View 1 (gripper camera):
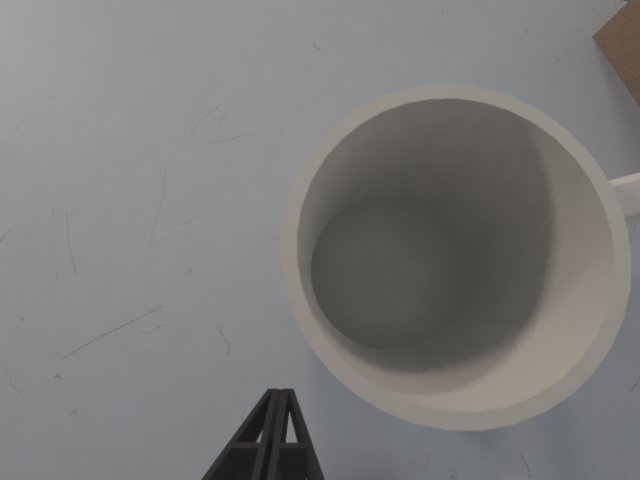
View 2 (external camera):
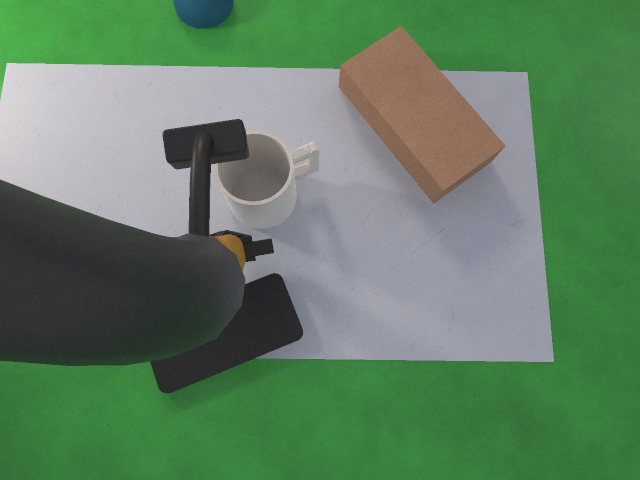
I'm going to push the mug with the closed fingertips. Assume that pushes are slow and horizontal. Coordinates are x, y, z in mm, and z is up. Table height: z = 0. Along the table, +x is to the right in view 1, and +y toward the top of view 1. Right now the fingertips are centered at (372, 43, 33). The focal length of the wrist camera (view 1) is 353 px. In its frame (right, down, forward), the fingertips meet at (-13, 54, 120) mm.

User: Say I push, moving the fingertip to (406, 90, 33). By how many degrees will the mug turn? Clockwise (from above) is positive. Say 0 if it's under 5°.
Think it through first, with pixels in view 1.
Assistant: The push goes from (281, 398) to (379, 261).
In view 1, it goes mostly up.
The center of mass is at (420, 259).
The push's line passes left of the center of mass.
Pushing up, left of the center of mass, turns it clockwise.
Answer: 10
